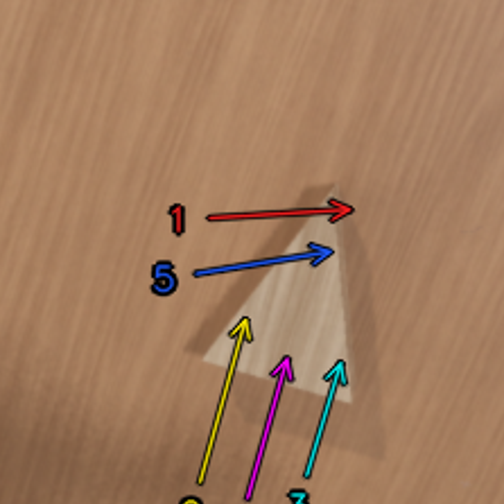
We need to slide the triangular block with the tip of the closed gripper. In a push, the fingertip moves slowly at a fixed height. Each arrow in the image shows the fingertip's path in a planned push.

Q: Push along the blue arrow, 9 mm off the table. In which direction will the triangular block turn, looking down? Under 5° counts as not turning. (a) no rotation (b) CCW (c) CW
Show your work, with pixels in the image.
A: The push goes from (195, 273) to (330, 251).
In the image, it goes mostly right.
The center of mass is at (298, 312).
The push's line passes above the center of mass.
Pushing right, above the center of mass, turns it clockwise.
Answer: c
